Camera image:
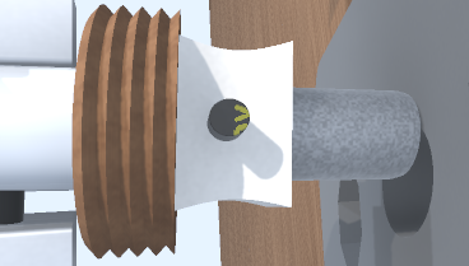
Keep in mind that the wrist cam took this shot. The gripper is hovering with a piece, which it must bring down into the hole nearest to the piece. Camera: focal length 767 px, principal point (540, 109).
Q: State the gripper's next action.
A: Swing the piece's back end 2° down in the image, pivoting on its tip. Turn it 8° counterclockwise, as seen from its back end. Shift the piece 0.7 cm down in the image. Then slide it straight in.
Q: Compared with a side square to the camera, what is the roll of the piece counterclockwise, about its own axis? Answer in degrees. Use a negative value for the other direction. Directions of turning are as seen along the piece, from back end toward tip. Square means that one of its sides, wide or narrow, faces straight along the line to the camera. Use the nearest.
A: 5
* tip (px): (398, 135)
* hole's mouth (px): (405, 181)
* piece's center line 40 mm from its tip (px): (93, 133)
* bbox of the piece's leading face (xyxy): [380, 93, 420, 176]
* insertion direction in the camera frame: [0.90, -0.02, 0.43]
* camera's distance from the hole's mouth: 11.7 cm
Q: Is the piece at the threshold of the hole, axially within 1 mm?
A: yes
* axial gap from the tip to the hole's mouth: 0.0 cm
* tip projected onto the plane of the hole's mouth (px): (401, 135)
